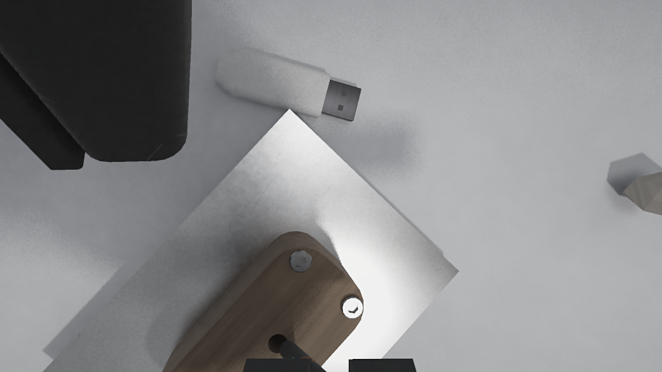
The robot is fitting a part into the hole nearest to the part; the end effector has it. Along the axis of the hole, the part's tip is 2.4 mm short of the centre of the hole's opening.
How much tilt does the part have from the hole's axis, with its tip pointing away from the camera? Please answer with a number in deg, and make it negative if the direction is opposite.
12

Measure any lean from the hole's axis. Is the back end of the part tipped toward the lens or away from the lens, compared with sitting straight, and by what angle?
Toward the lens, 12°

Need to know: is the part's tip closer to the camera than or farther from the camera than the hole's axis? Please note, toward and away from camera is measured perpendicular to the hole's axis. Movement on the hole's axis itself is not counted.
farther

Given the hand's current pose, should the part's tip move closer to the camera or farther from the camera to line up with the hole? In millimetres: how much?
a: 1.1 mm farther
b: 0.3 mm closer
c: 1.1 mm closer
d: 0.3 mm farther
c

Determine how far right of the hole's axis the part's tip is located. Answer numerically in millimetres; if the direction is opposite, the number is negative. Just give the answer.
2.7

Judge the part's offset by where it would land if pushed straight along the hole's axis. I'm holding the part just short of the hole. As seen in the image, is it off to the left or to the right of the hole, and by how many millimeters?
To the right, 2.7 mm

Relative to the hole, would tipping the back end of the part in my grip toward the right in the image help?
No

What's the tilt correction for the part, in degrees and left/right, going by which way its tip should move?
9° right
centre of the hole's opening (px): (277, 343)
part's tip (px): (288, 349)
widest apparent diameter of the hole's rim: 20 px
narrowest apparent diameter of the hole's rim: 19 px
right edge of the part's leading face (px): (296, 348)
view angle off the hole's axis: 23°
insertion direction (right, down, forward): [-0.14, -0.06, 0.99]
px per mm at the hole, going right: 3.6
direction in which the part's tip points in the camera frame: [-0.28, 0.15, 0.95]
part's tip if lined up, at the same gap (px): (278, 347)
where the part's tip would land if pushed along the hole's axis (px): (287, 346)
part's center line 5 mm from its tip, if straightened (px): (289, 357)
